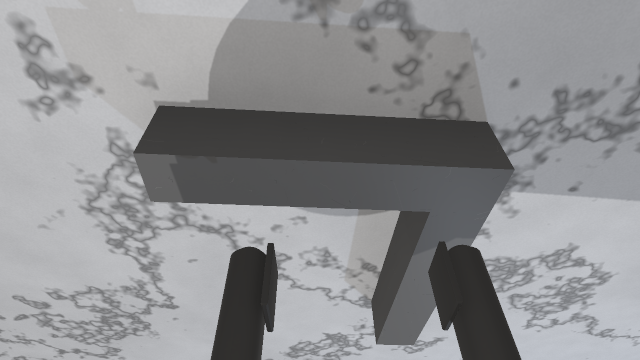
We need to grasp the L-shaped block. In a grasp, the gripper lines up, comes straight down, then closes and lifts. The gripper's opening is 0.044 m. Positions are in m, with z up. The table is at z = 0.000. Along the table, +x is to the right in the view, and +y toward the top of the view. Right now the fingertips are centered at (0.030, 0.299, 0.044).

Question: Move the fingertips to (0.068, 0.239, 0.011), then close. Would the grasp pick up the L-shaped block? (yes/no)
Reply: yes

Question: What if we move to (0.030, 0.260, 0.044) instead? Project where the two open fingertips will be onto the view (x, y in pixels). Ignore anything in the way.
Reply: (285, 322) and (409, 320)

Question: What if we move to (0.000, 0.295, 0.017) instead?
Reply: (193, 198) and (323, 197)

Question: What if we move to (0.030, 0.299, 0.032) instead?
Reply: (279, 225) and (424, 224)

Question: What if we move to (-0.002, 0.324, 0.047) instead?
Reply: (124, 207) and (317, 206)

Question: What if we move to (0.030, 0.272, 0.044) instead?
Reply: (282, 304) and (415, 303)

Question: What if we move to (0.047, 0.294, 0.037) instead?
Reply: (334, 246) and (479, 245)
